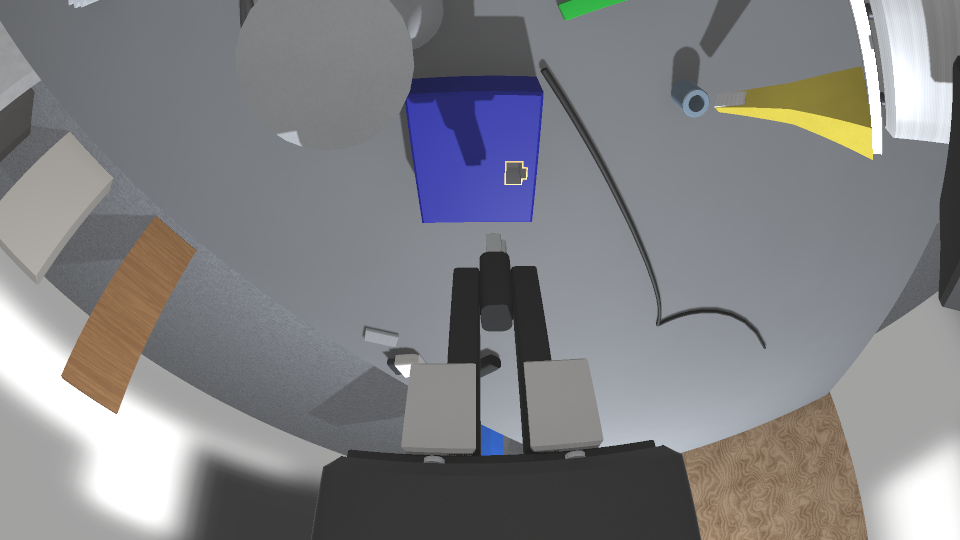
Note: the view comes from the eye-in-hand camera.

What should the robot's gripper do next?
Swing the gripped Ethernet connector's back end 5.0° away from the viewer, pivoting on its tip. Move the gripped Ethernet connector 12 mm to the right and 21 mm toward the viewer. Then guide it straight in.

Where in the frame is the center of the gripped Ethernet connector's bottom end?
(493, 243)

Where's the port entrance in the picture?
(513, 173)

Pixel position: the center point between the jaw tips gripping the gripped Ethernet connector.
(495, 276)

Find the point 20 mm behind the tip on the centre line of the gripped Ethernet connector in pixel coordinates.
(494, 273)

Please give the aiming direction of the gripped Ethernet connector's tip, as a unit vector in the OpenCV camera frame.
[0.00, -0.68, 0.74]

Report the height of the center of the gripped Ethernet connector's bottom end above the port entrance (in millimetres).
25

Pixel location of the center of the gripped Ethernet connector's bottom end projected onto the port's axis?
(518, 205)

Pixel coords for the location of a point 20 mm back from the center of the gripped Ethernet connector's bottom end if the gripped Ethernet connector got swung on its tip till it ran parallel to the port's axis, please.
(494, 276)

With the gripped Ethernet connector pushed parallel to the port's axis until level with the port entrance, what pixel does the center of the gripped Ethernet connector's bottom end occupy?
(492, 209)
